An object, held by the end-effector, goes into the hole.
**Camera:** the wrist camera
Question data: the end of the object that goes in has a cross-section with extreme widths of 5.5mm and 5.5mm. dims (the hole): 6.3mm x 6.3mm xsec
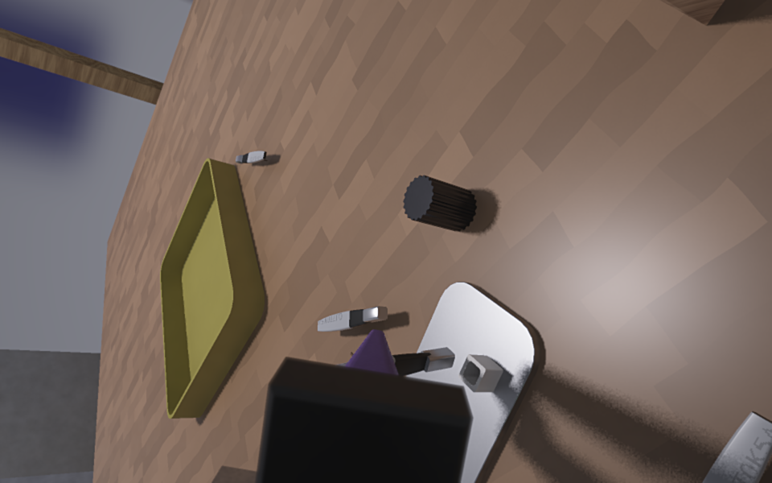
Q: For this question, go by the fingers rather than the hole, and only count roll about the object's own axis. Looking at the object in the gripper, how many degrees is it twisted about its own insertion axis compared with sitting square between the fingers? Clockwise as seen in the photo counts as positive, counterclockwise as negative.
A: 11.7°

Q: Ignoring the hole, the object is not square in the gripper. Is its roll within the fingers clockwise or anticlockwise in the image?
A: Clockwise

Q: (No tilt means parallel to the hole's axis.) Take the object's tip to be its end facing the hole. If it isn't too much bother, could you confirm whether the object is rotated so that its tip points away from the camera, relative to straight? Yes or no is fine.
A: No

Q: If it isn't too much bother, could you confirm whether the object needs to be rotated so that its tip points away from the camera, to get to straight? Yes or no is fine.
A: Yes

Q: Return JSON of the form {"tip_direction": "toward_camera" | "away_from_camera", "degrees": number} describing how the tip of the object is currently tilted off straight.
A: {"tip_direction": "toward_camera", "degrees": 6.8}

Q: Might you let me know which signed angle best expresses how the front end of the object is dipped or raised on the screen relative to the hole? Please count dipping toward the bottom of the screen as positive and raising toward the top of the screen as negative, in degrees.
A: -9.9°

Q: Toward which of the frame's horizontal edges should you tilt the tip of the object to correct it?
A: Toward the bottom edge

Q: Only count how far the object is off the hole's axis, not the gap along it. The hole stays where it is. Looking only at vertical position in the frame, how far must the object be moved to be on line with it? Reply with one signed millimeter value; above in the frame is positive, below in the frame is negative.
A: -5 mm

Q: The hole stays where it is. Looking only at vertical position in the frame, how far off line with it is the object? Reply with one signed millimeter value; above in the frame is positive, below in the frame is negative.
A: +5 mm

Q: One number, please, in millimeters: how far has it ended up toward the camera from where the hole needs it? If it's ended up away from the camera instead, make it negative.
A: -7 mm

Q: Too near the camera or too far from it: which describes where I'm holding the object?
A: Too far from it.
